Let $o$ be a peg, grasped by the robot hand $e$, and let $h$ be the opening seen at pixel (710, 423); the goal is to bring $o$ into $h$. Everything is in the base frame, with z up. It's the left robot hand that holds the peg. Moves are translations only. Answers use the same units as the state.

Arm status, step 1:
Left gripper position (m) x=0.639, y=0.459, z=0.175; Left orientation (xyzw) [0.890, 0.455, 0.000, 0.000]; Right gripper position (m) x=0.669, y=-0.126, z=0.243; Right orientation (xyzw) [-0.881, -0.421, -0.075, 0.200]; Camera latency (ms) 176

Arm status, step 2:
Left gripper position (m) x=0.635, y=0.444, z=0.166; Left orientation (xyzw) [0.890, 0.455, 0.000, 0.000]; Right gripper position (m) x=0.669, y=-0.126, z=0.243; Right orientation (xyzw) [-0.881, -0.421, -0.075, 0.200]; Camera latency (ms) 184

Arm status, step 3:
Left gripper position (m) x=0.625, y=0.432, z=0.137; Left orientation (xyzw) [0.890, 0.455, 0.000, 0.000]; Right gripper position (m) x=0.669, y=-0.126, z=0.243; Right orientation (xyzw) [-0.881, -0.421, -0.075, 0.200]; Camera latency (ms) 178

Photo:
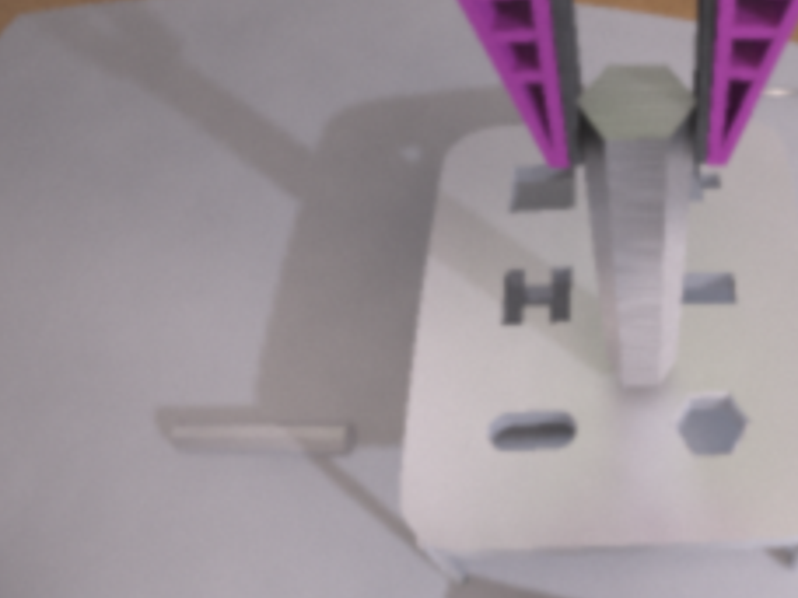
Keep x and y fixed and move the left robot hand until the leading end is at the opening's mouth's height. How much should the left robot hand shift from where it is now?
x=0.000, y=0.000, z=-0.005
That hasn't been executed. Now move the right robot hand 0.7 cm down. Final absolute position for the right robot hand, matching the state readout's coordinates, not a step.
x=0.669, y=-0.126, z=0.236
